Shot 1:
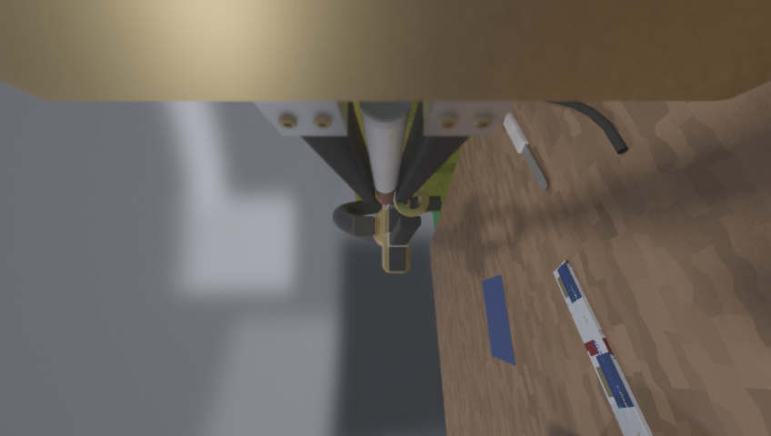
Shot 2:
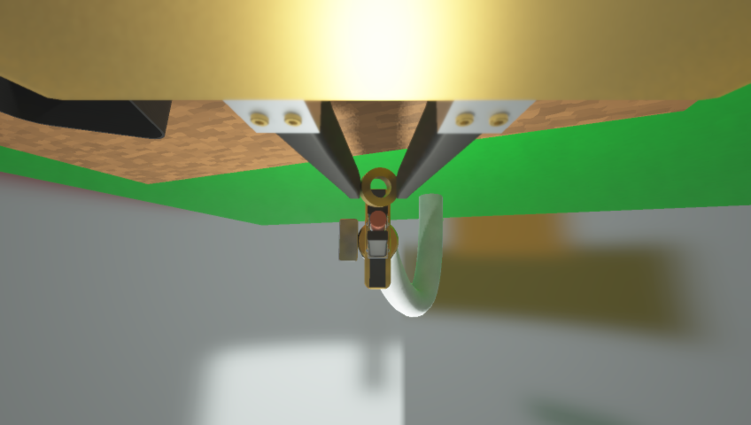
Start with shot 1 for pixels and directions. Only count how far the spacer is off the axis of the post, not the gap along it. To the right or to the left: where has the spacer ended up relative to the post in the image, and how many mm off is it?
To the right, 20.6 mm

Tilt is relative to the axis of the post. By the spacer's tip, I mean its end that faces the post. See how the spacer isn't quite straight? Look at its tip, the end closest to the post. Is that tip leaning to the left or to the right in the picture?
Right

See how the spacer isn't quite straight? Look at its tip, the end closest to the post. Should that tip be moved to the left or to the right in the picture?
Left

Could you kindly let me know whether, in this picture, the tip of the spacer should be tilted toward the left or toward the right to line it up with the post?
The tip should be tilted toward the left.

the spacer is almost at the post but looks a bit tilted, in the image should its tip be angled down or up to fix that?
its tip should be angled up.

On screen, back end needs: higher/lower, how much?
Lower, 16°
